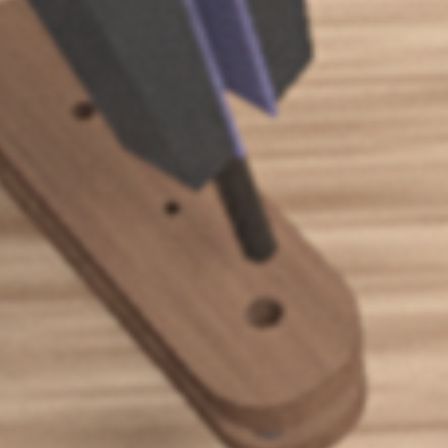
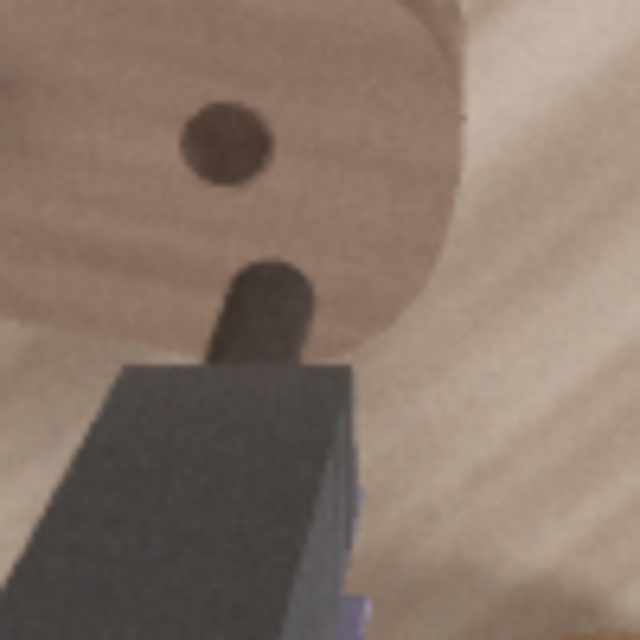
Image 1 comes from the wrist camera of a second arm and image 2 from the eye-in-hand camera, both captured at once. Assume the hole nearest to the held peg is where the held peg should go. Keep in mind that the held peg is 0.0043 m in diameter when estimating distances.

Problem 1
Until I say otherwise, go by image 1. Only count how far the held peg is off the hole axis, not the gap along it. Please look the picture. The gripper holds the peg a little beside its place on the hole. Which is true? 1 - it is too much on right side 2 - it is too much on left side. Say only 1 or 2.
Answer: 1
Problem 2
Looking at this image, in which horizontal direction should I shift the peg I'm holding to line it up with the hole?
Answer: To the left.
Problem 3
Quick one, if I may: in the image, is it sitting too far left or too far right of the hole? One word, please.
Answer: right
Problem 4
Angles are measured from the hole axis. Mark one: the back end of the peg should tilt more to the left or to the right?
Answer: right
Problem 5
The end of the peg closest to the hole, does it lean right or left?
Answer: It leans right.
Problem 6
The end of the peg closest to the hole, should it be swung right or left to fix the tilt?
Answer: It should be swung left.
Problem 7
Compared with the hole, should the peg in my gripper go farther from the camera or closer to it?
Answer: It should go farther from the camera.
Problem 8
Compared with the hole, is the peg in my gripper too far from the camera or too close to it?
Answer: It's too close to the camera.
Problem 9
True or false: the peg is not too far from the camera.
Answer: True
